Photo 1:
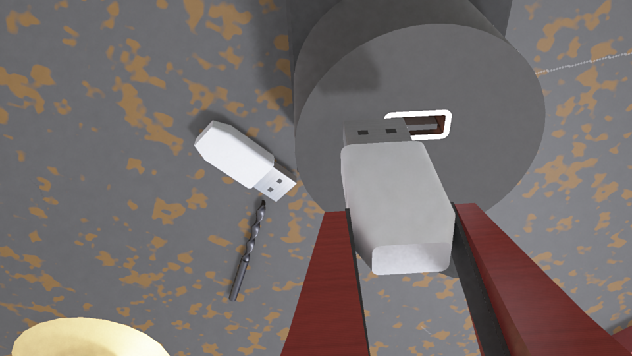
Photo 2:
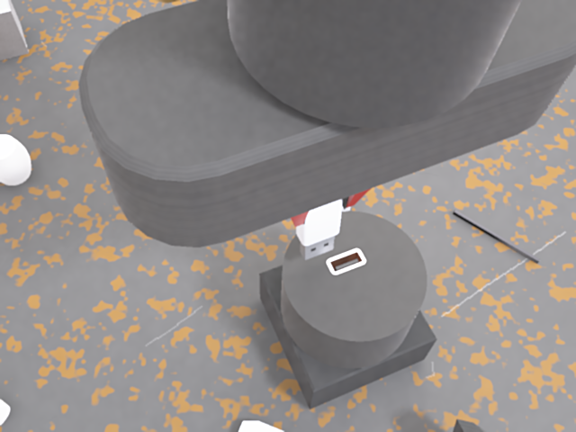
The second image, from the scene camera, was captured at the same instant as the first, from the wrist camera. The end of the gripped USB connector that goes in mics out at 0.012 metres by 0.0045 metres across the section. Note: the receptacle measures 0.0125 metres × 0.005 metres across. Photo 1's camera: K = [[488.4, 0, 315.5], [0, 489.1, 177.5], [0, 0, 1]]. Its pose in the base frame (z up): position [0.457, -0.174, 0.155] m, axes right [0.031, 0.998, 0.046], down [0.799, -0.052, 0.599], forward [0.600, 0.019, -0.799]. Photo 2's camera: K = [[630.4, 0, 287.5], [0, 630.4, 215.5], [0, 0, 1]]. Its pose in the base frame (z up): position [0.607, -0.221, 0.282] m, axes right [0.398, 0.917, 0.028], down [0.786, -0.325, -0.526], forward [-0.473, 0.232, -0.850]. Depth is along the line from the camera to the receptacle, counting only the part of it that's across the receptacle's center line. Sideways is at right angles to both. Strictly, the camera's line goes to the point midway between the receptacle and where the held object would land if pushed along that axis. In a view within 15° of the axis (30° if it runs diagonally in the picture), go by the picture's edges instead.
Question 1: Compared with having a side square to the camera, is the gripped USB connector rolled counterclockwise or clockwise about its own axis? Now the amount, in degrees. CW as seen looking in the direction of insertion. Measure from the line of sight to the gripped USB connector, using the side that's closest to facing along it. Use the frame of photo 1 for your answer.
clockwise, 16°
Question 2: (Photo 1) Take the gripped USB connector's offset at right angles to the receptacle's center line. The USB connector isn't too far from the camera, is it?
No, it isn't.
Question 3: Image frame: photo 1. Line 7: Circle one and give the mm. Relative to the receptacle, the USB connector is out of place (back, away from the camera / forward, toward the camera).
Forward, toward the camera, 8.5 mm
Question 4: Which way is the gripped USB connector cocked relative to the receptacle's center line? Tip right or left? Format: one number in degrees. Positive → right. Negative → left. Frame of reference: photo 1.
-1
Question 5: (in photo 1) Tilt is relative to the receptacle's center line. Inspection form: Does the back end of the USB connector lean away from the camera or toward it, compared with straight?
The back end leans 4° toward the camera.
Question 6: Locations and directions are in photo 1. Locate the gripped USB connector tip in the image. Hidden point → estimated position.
[372, 128]
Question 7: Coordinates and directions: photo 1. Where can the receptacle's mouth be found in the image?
[416, 125]
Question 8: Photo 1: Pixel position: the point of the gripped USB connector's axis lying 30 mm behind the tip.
[400, 221]
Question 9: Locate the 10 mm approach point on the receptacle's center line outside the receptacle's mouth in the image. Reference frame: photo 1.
[427, 151]
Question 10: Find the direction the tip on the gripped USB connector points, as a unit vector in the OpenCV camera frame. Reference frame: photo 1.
[-0.04, -0.55, 0.84]
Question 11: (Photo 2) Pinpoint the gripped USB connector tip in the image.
[316, 250]
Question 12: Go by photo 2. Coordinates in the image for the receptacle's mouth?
[346, 261]
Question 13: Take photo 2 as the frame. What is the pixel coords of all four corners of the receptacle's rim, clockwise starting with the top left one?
[329, 261], [357, 251], [363, 261], [334, 272]
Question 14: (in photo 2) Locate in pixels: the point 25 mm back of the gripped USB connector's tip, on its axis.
[319, 212]
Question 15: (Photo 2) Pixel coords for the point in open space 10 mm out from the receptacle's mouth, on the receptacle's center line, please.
[349, 249]
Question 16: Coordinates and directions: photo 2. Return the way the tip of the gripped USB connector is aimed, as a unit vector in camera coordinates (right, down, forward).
[0.00, 0.58, 0.82]
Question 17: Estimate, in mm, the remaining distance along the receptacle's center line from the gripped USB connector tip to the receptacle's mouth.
8.4 mm
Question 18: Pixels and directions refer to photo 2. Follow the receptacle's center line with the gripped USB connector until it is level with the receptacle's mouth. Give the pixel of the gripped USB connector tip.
[315, 260]
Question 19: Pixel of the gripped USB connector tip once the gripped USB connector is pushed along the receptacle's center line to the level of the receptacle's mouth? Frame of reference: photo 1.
[367, 108]
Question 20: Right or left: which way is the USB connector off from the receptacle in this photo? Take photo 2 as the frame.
It's off to the left.
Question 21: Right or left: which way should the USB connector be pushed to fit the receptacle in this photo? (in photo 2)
It should be pushed to the right.
